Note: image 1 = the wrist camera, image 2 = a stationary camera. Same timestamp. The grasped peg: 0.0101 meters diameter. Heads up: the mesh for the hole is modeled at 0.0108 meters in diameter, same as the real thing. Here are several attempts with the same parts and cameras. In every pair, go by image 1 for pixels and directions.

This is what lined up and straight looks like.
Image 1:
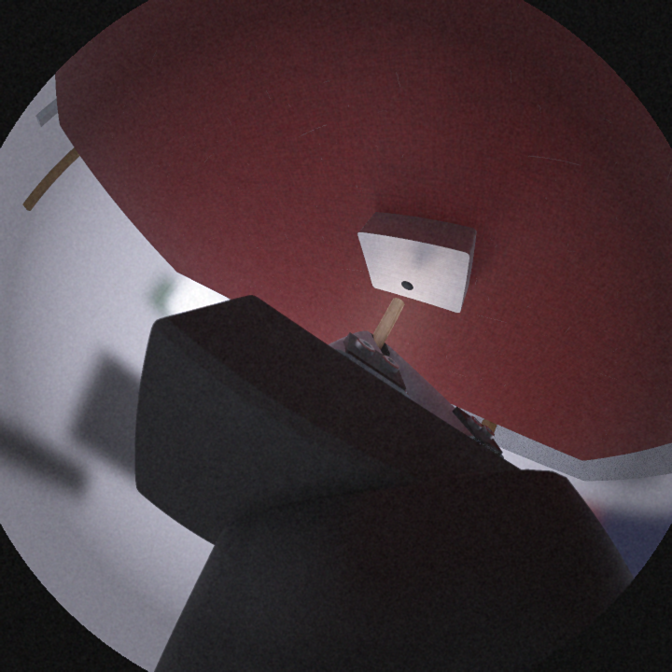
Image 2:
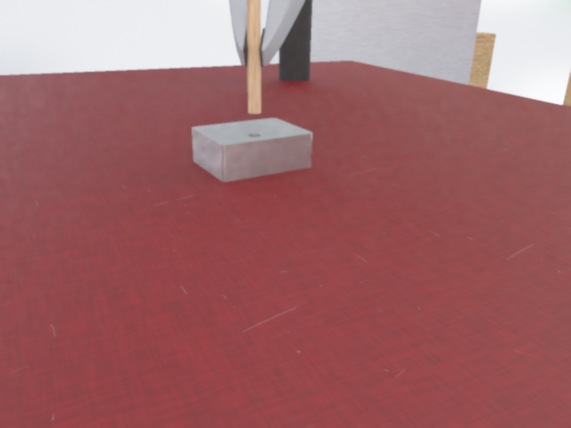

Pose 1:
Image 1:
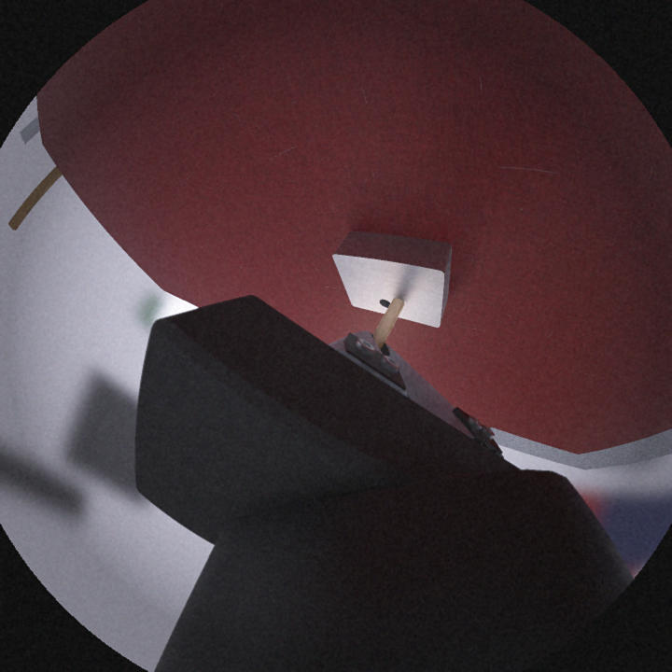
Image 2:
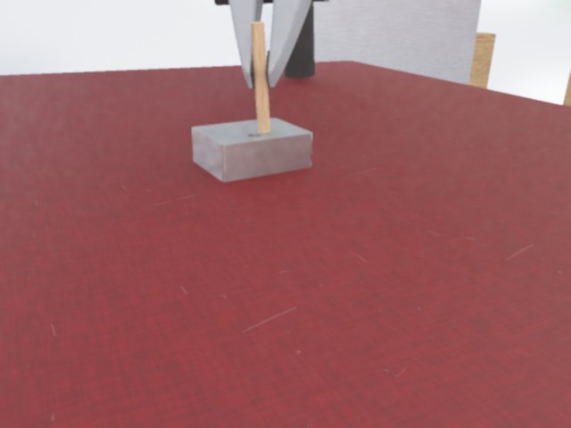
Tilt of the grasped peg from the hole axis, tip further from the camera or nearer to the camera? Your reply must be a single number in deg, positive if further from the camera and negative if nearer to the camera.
-2
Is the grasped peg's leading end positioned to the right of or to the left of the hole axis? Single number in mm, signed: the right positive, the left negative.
9
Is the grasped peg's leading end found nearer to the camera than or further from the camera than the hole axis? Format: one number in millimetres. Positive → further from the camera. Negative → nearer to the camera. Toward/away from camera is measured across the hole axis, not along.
-11
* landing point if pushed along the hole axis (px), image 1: [398, 301]
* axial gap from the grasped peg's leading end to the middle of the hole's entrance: 1 mm

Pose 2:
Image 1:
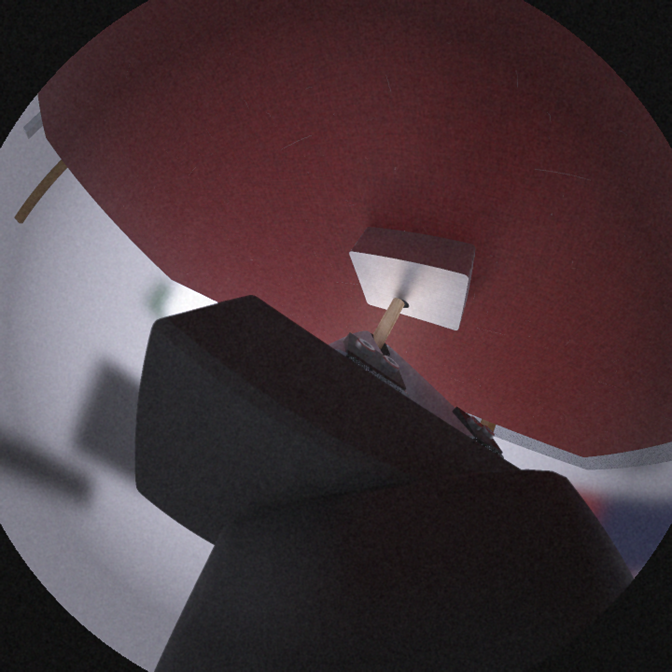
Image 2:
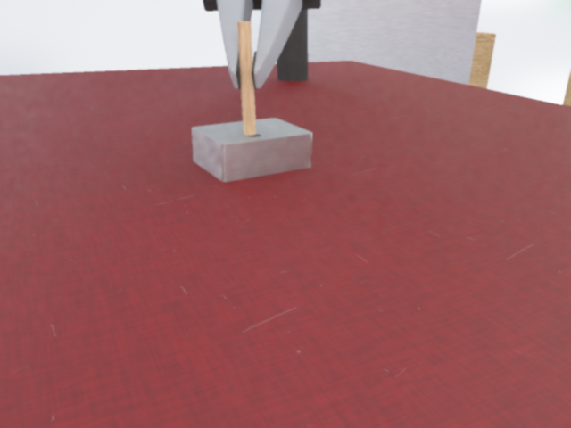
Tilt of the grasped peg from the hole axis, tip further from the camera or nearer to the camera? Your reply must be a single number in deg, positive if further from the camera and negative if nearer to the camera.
1
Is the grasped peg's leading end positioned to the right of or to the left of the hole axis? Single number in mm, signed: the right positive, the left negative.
-4
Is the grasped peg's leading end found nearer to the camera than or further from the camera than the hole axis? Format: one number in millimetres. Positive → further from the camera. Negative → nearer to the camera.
-1
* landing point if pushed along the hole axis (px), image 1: [399, 301]
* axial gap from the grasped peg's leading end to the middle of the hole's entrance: 1 mm

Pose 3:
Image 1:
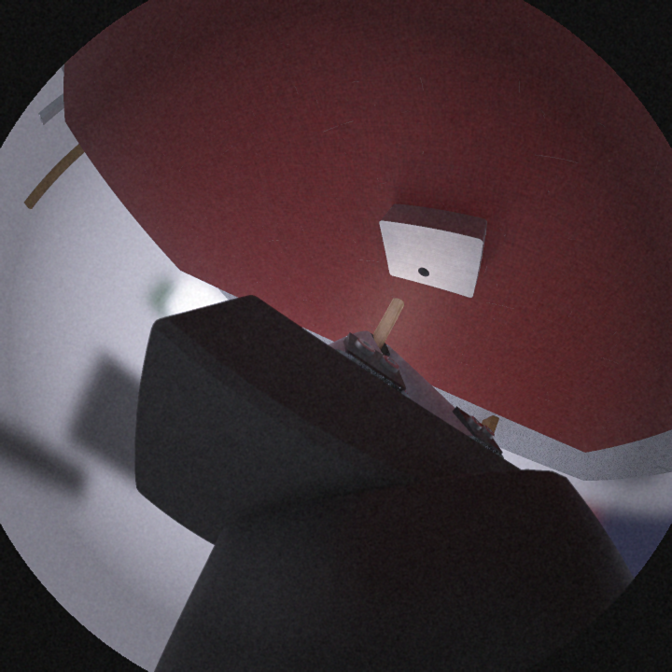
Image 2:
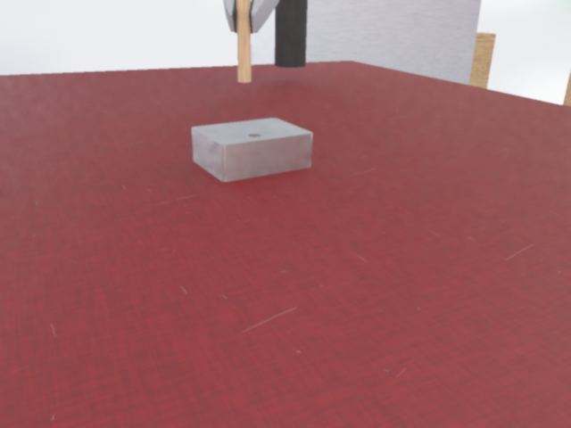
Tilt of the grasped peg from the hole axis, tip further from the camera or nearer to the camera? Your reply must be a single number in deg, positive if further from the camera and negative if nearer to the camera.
0
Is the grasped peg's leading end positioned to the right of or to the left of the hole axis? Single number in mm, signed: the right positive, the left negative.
-7
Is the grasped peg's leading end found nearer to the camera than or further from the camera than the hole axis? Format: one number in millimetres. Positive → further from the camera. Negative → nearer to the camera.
-2
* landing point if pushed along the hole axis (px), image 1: [416, 267]
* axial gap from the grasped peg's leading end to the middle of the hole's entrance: 42 mm
